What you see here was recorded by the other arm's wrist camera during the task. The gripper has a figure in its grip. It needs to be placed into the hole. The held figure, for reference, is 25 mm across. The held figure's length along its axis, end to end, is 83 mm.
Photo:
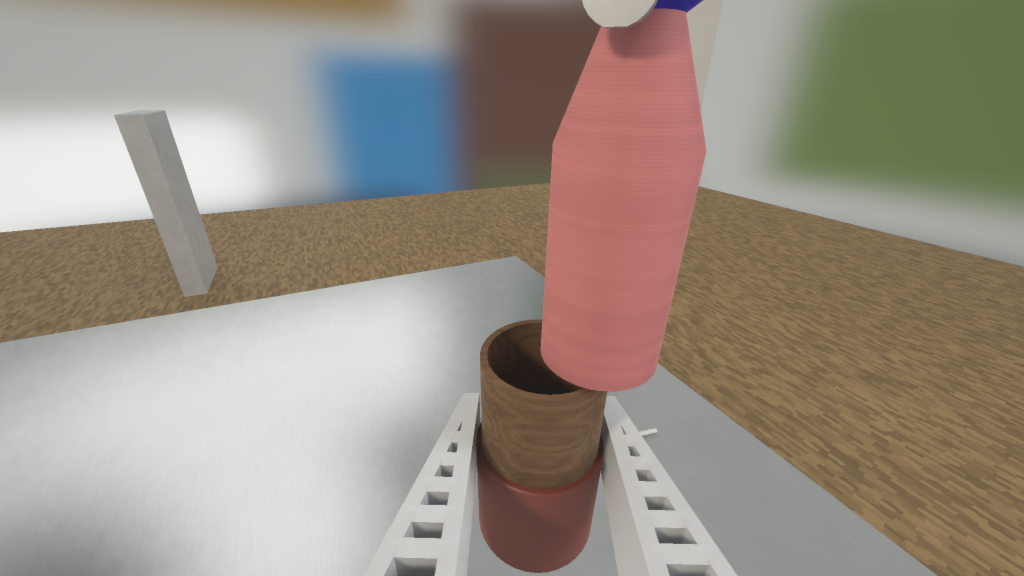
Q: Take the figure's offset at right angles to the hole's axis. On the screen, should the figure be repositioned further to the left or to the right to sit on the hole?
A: It should be repositioned further to the left.
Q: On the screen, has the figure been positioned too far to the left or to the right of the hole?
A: It has been positioned too far to the right.
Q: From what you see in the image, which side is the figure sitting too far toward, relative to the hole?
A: The right
